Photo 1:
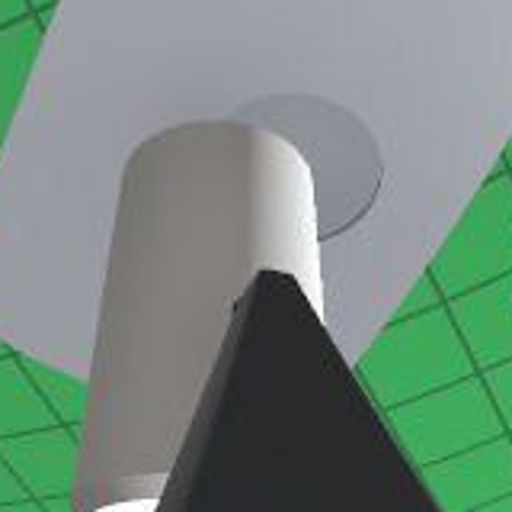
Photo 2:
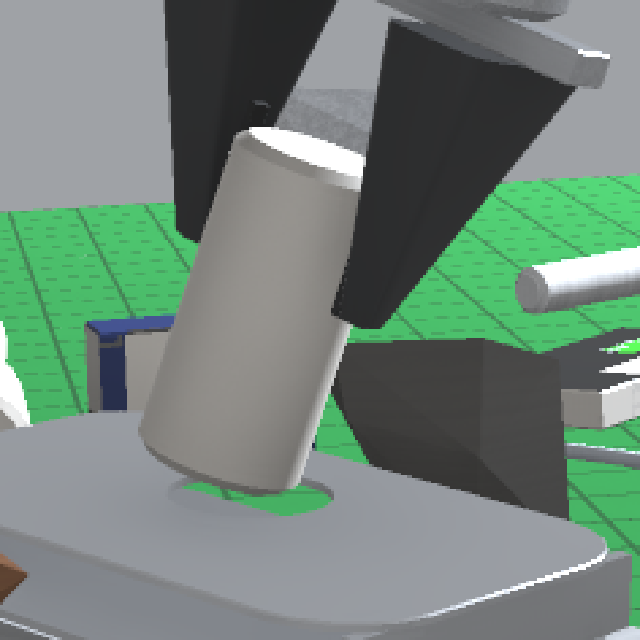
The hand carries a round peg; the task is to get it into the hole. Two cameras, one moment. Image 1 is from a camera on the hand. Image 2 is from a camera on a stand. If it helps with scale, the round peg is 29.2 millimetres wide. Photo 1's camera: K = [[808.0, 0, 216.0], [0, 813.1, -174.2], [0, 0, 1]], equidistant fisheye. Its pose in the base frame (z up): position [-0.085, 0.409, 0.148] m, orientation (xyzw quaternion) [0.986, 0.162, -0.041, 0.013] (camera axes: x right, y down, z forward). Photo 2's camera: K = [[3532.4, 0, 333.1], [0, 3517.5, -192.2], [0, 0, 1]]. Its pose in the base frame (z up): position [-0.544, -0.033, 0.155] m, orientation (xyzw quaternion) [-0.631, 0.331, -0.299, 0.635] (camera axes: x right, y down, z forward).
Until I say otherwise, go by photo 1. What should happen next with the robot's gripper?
Tilt the round peg's back end 7° left and 15° to the near side, pivoting on its leading end. Shift the round peg 11 mm right and 1 mm to the far side. Then slide it straight in.
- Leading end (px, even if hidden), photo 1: (217, 180)
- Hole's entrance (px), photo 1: (291, 173)
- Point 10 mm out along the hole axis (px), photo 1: (288, 205)
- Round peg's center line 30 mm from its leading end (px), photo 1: (210, 340)
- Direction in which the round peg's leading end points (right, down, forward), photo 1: [0.03, -0.36, 0.93]
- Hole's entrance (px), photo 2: (249, 493)
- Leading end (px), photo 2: (215, 466)
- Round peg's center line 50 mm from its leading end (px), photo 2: (305, 194)
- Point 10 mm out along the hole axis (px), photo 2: (251, 437)
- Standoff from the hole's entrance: 7 mm
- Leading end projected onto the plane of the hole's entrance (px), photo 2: (214, 508)
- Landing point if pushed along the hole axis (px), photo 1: (222, 157)
